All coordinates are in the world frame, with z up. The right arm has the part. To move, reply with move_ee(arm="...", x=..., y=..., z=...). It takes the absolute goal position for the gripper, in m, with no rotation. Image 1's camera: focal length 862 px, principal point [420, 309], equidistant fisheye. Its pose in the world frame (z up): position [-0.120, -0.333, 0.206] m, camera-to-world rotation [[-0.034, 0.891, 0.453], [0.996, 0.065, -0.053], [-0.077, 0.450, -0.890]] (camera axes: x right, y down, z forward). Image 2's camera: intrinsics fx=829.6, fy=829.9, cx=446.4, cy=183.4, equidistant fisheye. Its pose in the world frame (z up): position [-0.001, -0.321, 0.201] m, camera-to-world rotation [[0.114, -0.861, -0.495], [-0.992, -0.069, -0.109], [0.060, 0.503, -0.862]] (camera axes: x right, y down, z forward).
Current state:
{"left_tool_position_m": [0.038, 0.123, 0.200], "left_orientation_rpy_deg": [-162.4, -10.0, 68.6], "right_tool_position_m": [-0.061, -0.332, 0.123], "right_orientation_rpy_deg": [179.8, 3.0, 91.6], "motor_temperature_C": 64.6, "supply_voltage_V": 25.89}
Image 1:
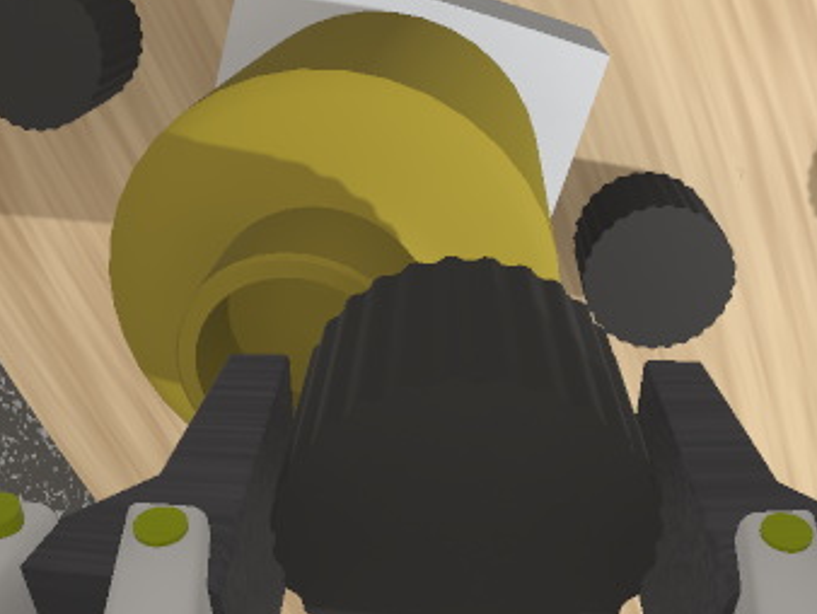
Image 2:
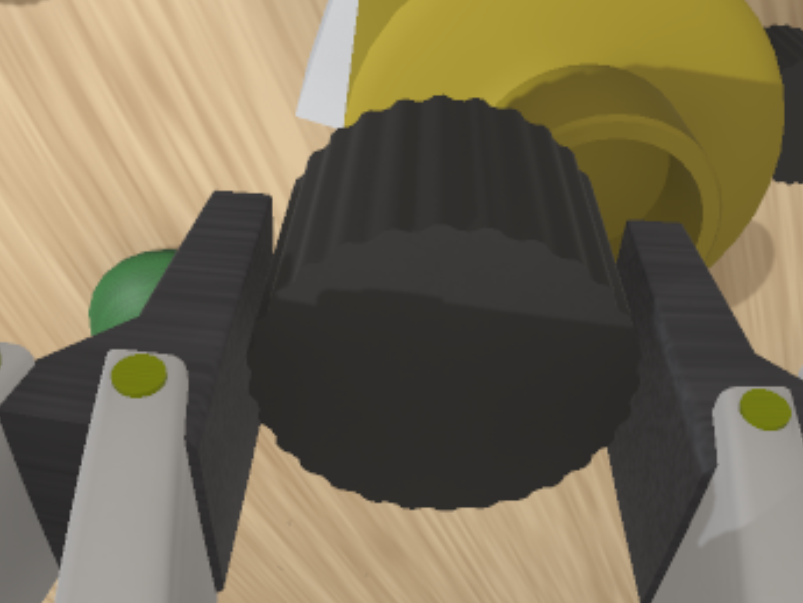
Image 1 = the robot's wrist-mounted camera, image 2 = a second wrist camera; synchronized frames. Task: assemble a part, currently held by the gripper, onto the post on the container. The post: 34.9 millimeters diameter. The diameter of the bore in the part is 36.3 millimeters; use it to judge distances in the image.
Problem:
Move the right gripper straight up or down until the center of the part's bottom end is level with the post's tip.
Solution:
move_ee(arm="right", x=-0.061, y=-0.332, z=0.119)
